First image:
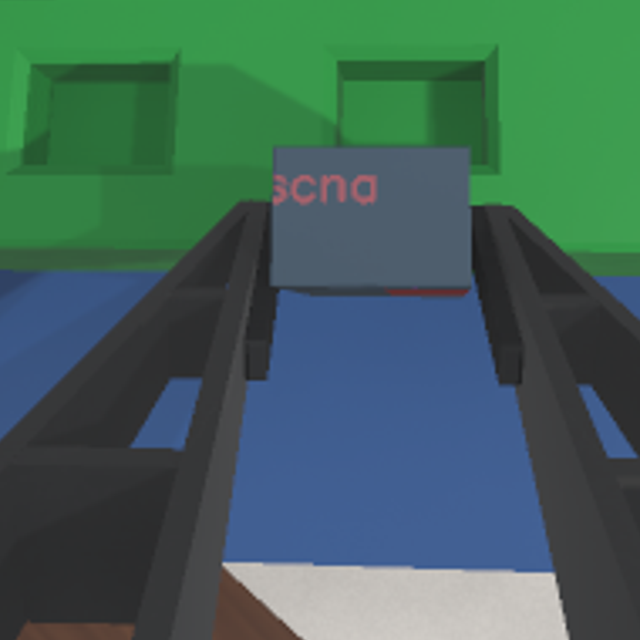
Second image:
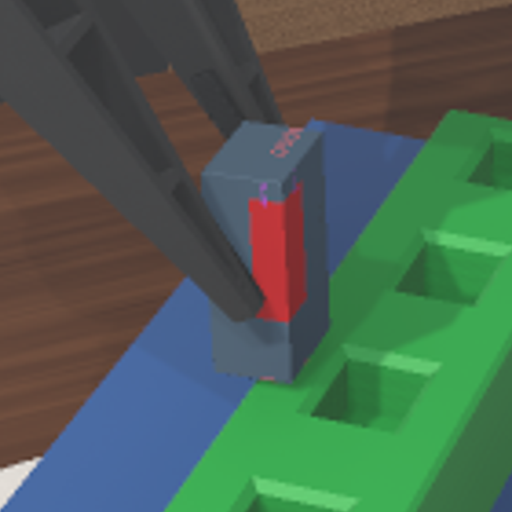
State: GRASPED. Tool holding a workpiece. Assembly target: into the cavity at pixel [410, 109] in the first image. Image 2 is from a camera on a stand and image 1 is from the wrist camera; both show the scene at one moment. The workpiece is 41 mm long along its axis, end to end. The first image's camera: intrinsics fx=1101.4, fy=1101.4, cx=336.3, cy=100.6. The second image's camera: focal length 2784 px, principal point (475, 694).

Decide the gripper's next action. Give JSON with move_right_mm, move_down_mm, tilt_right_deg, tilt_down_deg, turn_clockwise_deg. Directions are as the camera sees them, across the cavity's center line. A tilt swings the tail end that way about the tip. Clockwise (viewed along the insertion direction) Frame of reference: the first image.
{"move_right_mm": 3.6, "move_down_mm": -20.3, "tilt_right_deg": 0, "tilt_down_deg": -3, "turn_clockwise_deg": 0}
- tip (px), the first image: (387, 243)
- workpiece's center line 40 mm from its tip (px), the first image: (370, 216)
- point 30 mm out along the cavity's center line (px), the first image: (403, 49)
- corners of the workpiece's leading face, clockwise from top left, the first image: (313, 190), (462, 190), (463, 297), (311, 296)
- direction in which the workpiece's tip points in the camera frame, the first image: [0.09, 0.20, 0.98]
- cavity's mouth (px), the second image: (370, 387)
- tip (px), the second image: (272, 350)
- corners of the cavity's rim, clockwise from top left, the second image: (348, 350), (430, 366), (393, 427), (308, 409)
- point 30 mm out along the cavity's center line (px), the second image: (375, 244)
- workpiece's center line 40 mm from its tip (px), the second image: (262, 154)
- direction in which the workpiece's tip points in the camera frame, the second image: [0.00, 0.80, 0.60]
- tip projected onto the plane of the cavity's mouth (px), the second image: (272, 358)
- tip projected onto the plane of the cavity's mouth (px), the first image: (387, 244)
